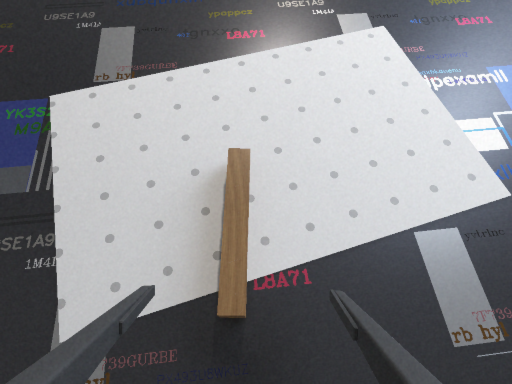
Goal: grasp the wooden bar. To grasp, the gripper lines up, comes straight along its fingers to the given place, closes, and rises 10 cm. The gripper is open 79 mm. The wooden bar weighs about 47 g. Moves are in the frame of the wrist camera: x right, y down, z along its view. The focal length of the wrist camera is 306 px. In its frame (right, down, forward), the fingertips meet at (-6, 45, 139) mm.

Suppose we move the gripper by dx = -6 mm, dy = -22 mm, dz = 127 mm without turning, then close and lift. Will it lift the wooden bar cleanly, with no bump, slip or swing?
Yes

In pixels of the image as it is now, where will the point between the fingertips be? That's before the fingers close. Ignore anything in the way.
(242, 219)

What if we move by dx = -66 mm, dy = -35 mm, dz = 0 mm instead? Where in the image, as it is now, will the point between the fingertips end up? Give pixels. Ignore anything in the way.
(96, 215)

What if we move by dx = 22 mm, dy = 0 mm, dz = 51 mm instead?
(281, 265)

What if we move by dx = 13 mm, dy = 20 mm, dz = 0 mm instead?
(271, 336)

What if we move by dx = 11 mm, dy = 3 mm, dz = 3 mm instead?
(266, 296)

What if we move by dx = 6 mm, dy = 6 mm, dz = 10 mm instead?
(256, 298)

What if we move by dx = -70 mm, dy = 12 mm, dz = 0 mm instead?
(89, 318)

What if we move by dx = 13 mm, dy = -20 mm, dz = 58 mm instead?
(266, 231)
